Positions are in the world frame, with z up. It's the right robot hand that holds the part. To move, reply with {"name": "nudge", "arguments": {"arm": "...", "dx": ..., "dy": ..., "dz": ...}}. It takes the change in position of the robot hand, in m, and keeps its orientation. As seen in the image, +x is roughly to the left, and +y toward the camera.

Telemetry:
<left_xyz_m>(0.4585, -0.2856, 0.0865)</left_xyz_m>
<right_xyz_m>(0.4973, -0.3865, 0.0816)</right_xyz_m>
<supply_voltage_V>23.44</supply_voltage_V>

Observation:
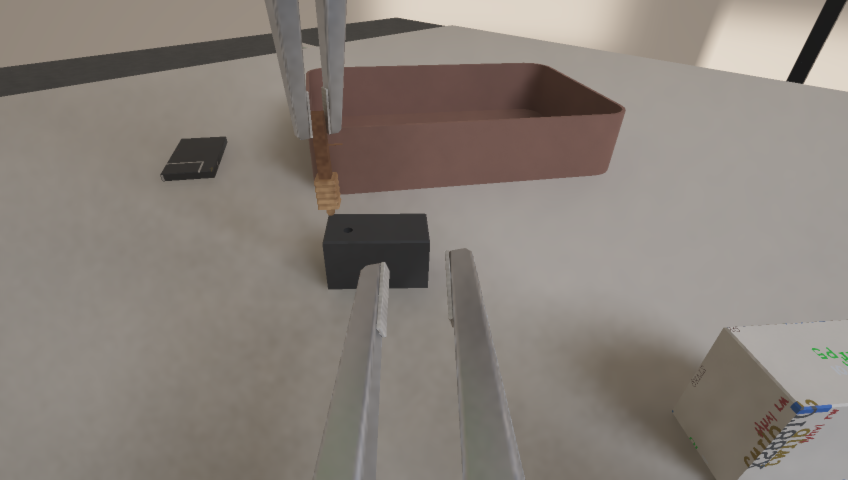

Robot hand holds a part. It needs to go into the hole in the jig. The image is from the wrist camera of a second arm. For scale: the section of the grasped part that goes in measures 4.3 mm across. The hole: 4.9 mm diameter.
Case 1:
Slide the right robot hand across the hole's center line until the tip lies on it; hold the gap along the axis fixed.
{"name": "nudge", "arguments": {"arm": "right", "dx": -0.0076, "dy": -0.0014, "dz": 0.0000}}
